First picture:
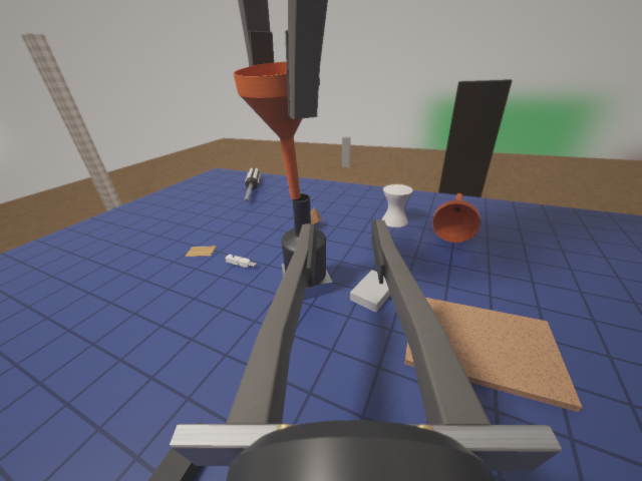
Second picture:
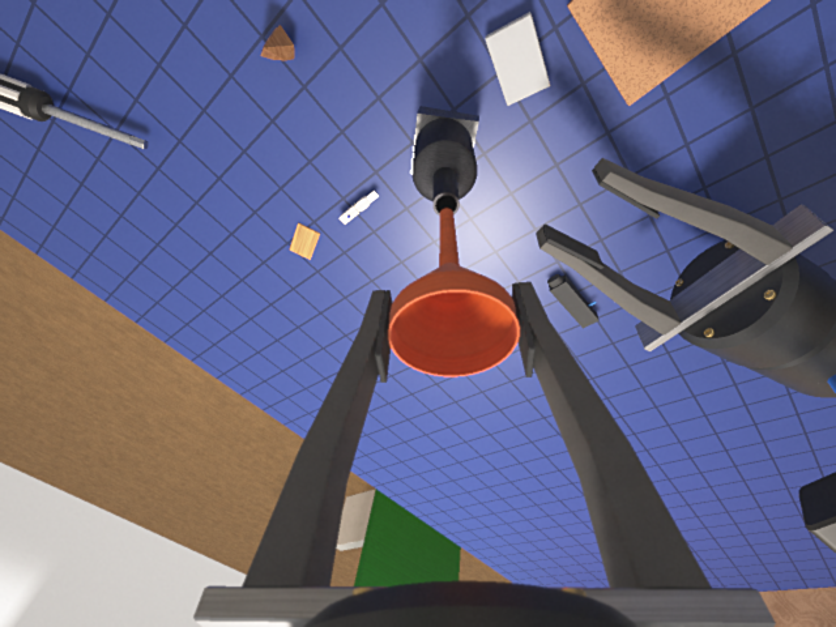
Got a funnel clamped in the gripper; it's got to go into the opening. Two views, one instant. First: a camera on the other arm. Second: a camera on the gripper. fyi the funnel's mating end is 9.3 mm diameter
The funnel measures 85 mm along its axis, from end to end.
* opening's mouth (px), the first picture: (301, 197)
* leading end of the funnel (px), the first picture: (295, 196)
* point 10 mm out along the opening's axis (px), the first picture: (300, 185)
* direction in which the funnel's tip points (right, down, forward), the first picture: [0.07, 0.77, 0.64]
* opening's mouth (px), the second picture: (446, 205)
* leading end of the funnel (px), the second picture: (446, 214)
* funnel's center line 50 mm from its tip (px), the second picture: (450, 277)
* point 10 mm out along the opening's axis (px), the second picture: (446, 214)
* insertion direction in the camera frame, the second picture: [0.03, -0.66, 0.75]
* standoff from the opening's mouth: 1.8 mm
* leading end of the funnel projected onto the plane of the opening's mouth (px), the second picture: (446, 213)
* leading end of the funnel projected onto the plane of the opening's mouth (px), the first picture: (295, 199)
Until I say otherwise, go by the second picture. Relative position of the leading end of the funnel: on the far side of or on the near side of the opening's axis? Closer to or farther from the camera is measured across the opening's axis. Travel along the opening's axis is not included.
far side
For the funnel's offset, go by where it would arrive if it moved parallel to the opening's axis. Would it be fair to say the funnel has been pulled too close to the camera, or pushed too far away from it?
pushed
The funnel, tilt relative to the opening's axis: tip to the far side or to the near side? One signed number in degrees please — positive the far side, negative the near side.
-4
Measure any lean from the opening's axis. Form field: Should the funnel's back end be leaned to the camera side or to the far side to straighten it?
The back end should be leaned 4° to the camera side.
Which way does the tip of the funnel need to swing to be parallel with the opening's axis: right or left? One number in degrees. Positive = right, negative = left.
0
